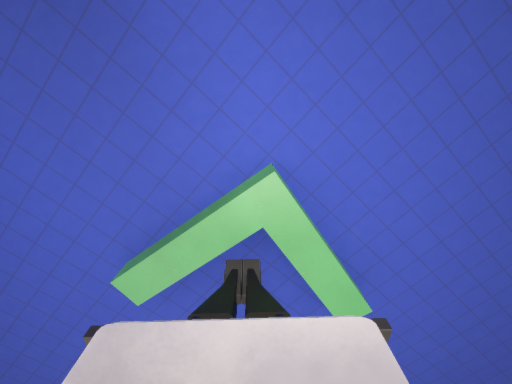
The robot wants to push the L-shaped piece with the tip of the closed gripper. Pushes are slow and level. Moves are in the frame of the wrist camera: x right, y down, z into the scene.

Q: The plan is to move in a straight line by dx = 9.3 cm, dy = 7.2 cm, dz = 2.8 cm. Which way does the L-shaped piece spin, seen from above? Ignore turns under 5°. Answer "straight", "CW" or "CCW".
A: straight

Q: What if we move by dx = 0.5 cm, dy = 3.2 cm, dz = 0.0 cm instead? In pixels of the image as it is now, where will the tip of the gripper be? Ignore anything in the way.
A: (251, 312)

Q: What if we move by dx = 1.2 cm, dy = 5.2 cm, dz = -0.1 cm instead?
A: (262, 345)
